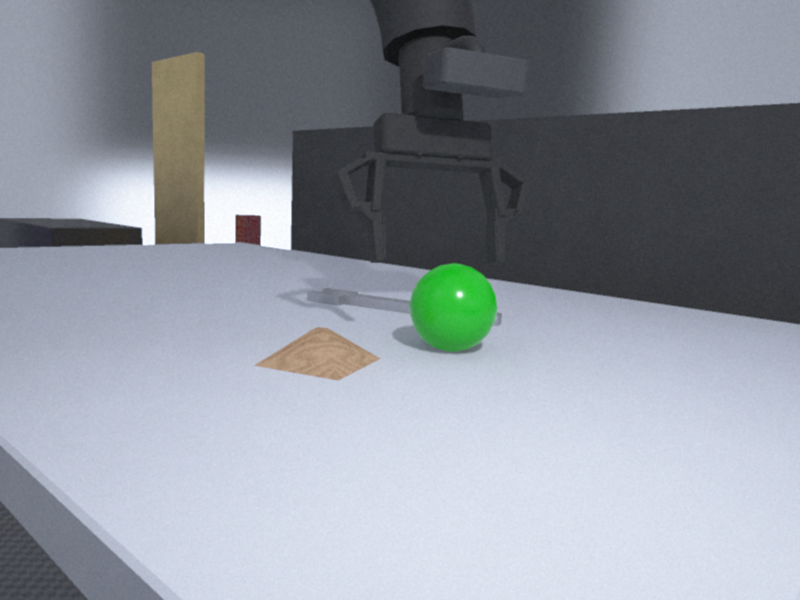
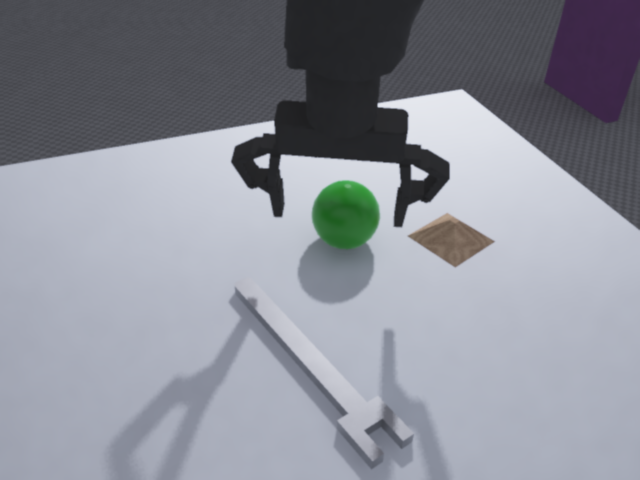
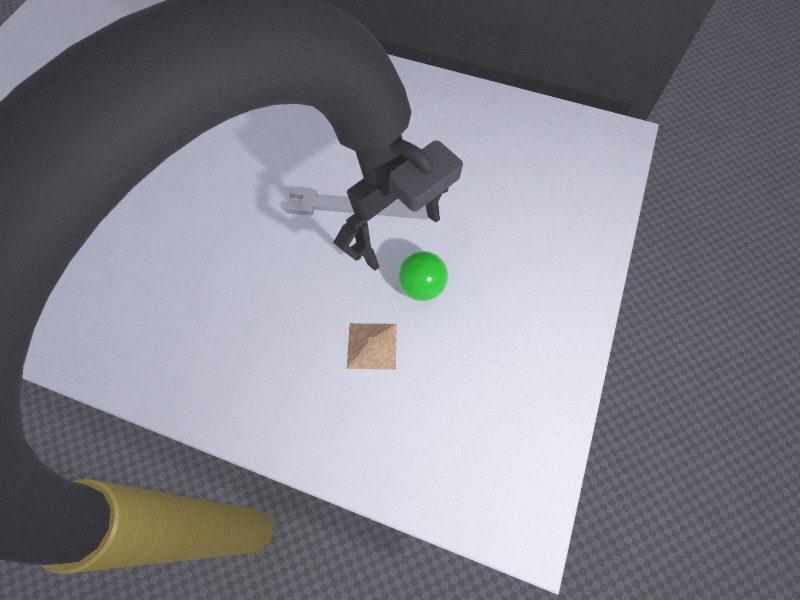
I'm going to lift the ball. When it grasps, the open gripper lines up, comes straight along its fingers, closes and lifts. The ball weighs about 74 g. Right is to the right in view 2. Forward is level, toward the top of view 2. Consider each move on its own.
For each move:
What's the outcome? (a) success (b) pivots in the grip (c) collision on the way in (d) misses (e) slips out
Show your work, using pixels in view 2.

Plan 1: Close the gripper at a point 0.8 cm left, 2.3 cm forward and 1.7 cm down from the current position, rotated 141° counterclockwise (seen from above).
Open fingertips: (292, 192) and (367, 238)
Their height above the table: 4.2 cm
Way in: clear.
The fingers overlap it by 2.1 cm from their tips.
They meet a corner or a slope.
That's too steep for friction to hold.
Answer: e

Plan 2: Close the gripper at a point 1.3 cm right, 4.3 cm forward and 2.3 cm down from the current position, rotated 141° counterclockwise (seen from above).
Open fingertips: (314, 186) and (388, 230)
Their height above the table: 3.6 cm
Way in: clear.
The fingers overlap it by 2.5 cm from their tips.
Width at the pads: 5.9 cm
Once gripped, the pads press on it about 10° from head-on.
Weight: about 74 g
Center of mass: (345, 214)
The pads can hold that.
Answer: a

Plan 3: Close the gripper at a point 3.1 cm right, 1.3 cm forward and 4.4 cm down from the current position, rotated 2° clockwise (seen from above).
Open fingertips: (320, 241) and (422, 252)
Their height above the table: 1.5 cm
Way in: a finger hits the ball at (320, 218).
Answer: c

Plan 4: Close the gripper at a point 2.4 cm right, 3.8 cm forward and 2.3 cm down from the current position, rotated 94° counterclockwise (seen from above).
Open fingertips: (364, 243) and (362, 183)
Their height above the table: 3.5 cm
Way in: clear.
The fingers overlap it by 2.2 cm from their tips.
Width at the pads: 5.6 cm
Once gripped, the pads press on it about 20° from head-on.
Weight: about 74 g
Center of mass: (345, 214)
The pads can hold that.
Answer: a

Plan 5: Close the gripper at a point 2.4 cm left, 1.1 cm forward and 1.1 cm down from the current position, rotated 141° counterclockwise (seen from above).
Open fingertips: (273, 195) and (348, 242)
Their height above the table: 4.7 cm
Way in: clear.
Between the pads: nothing. They close 0.8 cm to the side of it.
Answer: d
